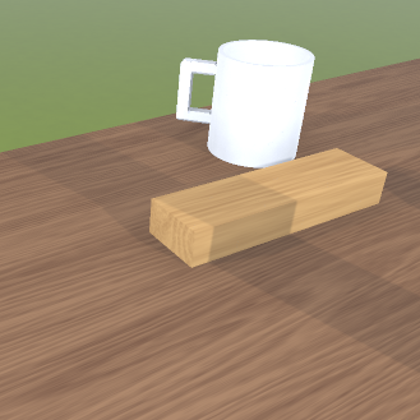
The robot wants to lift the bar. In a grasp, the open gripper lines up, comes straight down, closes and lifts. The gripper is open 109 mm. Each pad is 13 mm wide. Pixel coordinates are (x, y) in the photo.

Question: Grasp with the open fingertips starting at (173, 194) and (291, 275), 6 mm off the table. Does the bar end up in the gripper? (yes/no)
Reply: yes
